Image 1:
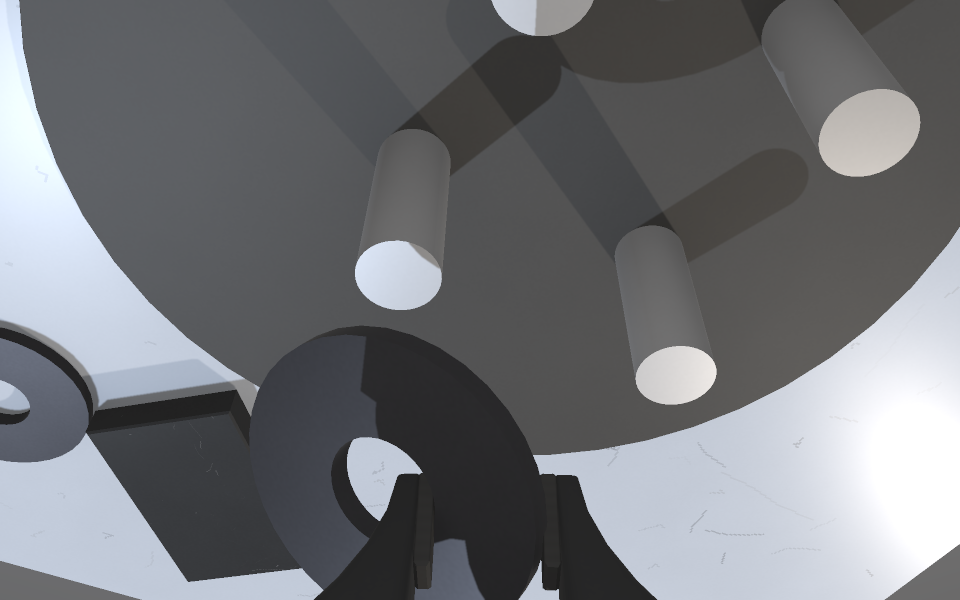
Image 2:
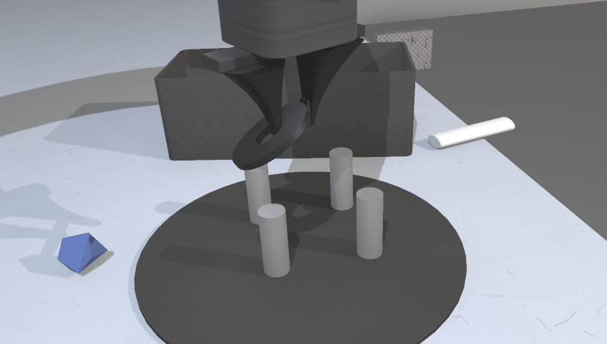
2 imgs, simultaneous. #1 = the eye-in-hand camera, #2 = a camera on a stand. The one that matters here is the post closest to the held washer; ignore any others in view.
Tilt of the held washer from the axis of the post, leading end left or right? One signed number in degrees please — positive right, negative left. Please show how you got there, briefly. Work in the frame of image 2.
Leading end at (273, 138)
10 mm back along its center line: (261, 124)
If it were straight, that would be at (271, 120)
The difference has a component of 9.9 px left
At about 1.9 px/mm, that's 9.9 / 1.9 = 5.2 mm
Its tail end leans asin(5.2 / 10) = 31° that way, so its leading end points right
Final answer: +31

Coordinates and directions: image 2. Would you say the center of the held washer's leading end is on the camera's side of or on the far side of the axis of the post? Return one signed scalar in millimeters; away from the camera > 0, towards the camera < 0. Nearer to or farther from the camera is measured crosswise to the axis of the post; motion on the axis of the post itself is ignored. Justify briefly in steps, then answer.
Image 2: leading end at (273, 138), post at (271, 210)
Image 1: leading end at (396, 480), post at (398, 276)
Let g be the gap along the axis, d the offset away from image 2's camera, and s the offset to the right in image 2
s ≈ 4.6 mm
In image 2 it looks 38.5 mm out along the axis: 0.85 g + 0.53 d = 38.5
In image 1 it looks 30.1 mm out along the axis: 0.61 g - 0.73 d + 0.31 s = 30.1
Solving: g = 45.9 mm, d = -0.9 mm
Final answer: -0.9

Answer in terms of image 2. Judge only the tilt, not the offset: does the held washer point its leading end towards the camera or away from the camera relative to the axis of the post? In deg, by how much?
1 degree away

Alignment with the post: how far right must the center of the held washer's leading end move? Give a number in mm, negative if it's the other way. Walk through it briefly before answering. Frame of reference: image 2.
Leading end at (273, 138), post at (271, 210)
Gap along the axis ≈ 46.0 mm
Pushed straight on, it lands at (279, 210)
Its miss has a component of 8.0 px right
Scale that way ≈ 1.73 px/mm
Offset = 8.0 / 1.73 = 4.6 mm
Final answer: -4.6
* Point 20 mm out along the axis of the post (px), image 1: (388, 347)
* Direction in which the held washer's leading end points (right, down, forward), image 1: [0.46, -0.31, 0.83]
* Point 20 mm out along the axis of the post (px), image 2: (268, 180)
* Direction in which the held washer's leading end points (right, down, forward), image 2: [0.57, 0.70, 0.44]
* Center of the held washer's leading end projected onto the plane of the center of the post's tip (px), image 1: (417, 290)
